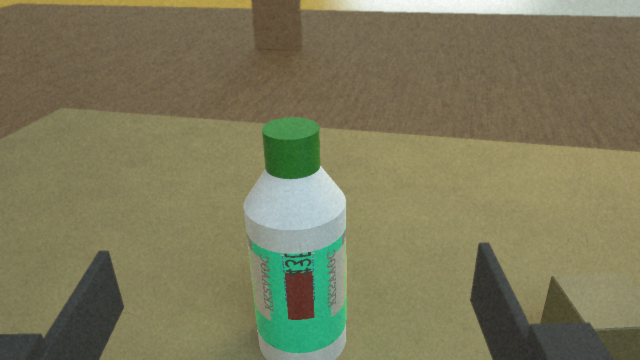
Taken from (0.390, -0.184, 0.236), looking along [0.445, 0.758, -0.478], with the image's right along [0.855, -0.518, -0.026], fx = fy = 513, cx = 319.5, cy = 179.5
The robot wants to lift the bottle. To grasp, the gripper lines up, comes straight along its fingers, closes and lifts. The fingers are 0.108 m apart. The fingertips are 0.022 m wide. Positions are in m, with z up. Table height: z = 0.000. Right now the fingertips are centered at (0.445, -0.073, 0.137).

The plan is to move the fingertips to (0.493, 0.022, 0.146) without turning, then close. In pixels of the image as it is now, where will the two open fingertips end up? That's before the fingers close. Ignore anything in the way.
(173, 118) and (399, 113)

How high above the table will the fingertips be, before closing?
0.146 m

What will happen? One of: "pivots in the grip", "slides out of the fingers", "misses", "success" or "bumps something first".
success

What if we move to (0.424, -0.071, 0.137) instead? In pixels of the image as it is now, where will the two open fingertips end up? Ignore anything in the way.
(39, 300) and (413, 292)
